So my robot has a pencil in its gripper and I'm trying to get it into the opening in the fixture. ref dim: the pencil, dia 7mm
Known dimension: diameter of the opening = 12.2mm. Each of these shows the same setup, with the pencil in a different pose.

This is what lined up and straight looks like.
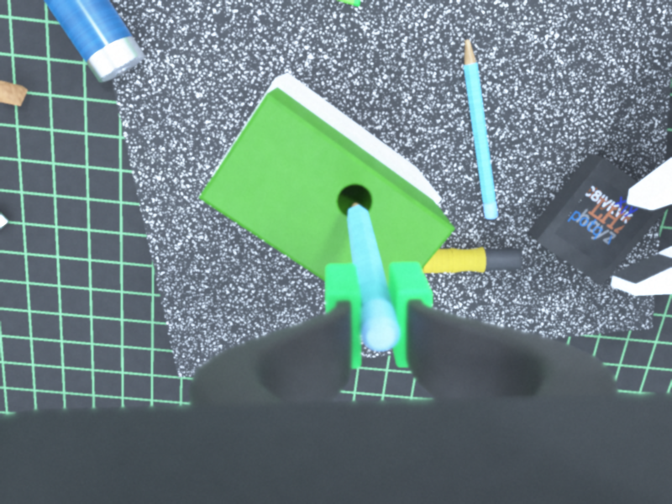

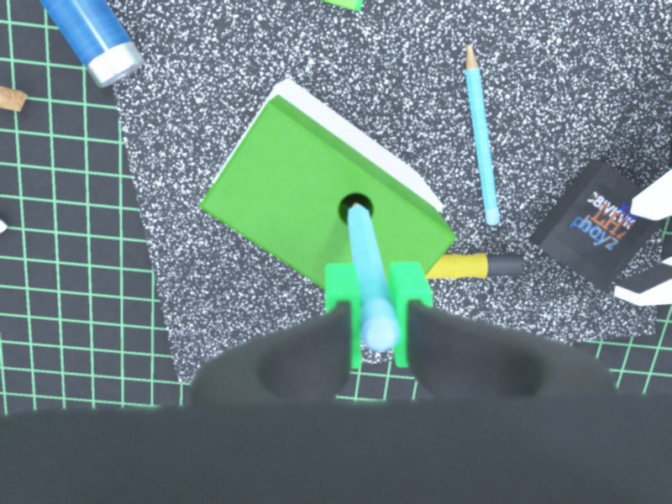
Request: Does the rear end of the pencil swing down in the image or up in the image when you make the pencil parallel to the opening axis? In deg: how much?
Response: 0.0°

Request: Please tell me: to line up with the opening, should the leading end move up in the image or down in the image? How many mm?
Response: 3 mm down
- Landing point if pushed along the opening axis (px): (355, 203)
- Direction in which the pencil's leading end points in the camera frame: [-0.01, -0.32, 0.95]

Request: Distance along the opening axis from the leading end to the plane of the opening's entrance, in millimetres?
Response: Hard to tell from nearly end-on: roughly 0 to 15 mm. A look from the side would help.

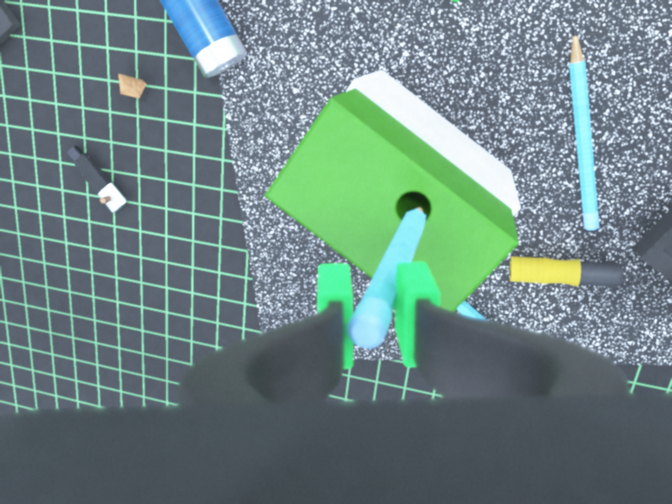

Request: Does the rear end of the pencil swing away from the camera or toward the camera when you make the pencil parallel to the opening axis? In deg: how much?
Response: 2.0° away

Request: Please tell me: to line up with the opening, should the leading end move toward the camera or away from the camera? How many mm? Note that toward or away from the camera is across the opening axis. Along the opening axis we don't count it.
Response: 1 mm away
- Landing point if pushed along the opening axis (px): (420, 207)
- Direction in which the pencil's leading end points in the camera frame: [0.23, -0.30, 0.92]
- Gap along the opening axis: 1 mm

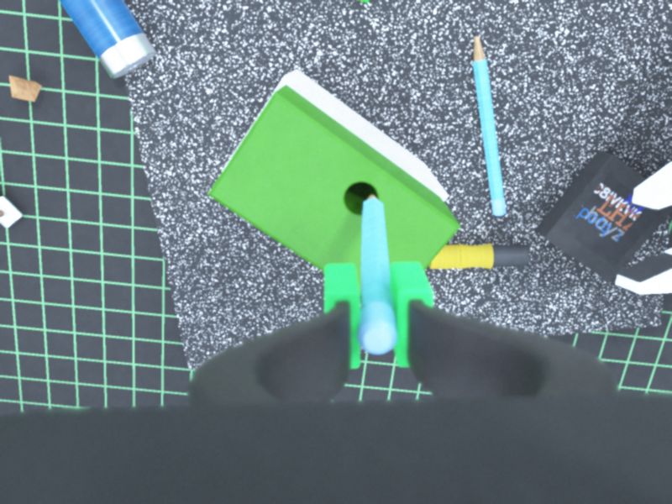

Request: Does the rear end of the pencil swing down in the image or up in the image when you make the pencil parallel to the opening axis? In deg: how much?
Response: 1.5° up

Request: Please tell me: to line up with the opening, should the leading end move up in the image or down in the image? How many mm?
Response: 3 mm down
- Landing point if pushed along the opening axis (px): (371, 191)
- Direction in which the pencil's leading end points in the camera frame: [0.05, -0.36, 0.93]

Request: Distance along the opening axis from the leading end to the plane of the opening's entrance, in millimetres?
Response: Hard to tell from nearly end-on: roughly 0 to 20 mm. A look from the side would help.

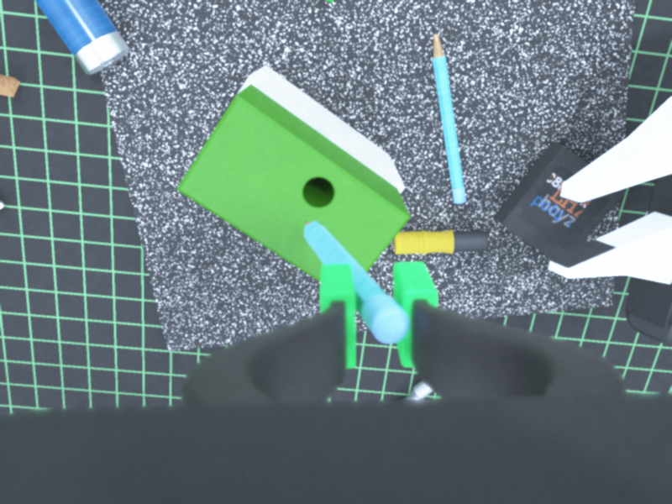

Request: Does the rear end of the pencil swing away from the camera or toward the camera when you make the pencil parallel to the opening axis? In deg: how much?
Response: 7.9° away

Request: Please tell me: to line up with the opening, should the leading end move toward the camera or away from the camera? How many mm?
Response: 4 mm toward
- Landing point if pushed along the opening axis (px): (308, 201)
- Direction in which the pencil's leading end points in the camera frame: [-0.21, -0.24, 0.95]
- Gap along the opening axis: 26 mm

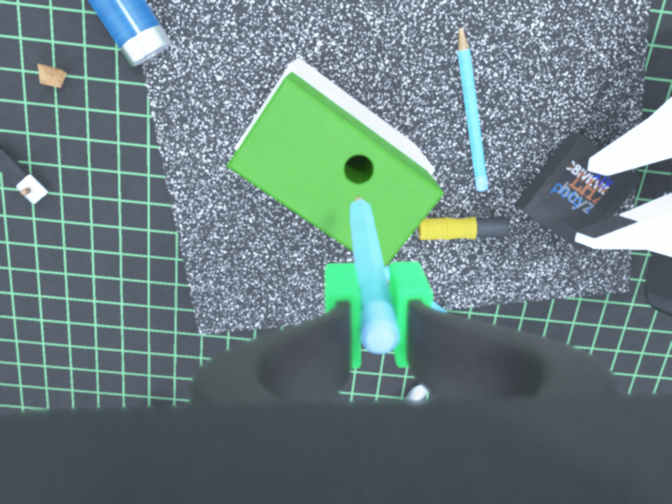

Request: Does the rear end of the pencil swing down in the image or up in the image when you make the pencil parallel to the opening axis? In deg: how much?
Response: 0.1° up

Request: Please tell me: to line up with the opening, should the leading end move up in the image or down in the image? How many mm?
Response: 0 mm
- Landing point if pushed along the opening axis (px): (353, 170)
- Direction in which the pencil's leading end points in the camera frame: [-0.01, -0.35, 0.94]

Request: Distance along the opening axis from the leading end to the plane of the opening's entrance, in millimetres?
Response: Hard to tell from nearly end-on: roughly 34 to 59 mm. A look from the side would help.

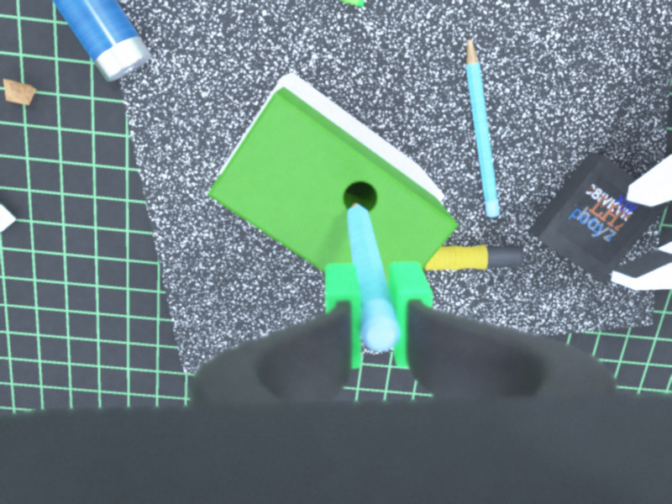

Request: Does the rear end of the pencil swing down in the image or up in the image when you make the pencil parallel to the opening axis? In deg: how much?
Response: 0.0°

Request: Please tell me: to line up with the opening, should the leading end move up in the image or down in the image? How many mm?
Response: 0 mm
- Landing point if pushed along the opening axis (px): (354, 198)
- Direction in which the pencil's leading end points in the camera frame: [-0.02, -0.32, 0.95]

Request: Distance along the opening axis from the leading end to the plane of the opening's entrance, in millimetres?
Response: Hard to tell from nearly end-on: roughly 0 to 22 mm. A look from the side would help.

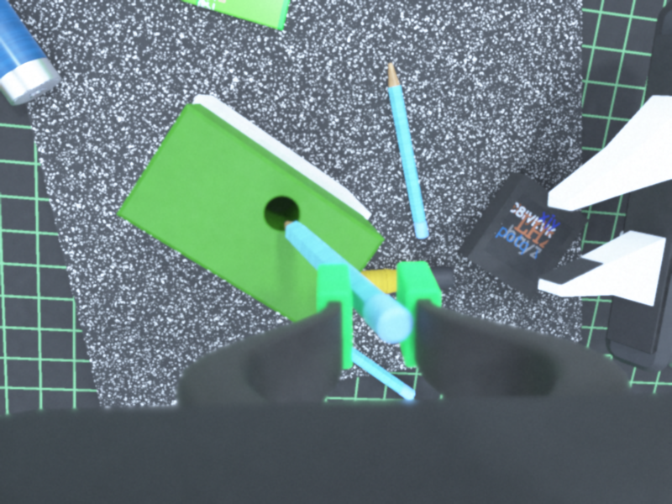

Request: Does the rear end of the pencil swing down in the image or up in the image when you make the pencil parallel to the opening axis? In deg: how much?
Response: 0.2° down

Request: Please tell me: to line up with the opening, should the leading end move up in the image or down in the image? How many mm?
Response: 3 mm up
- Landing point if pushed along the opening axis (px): (285, 222)
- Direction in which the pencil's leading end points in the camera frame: [-0.29, -0.24, 0.93]

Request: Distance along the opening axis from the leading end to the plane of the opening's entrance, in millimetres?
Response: Hard to tell from nearly end-on: roughly 0 to 15 mm. A look from the side would help.
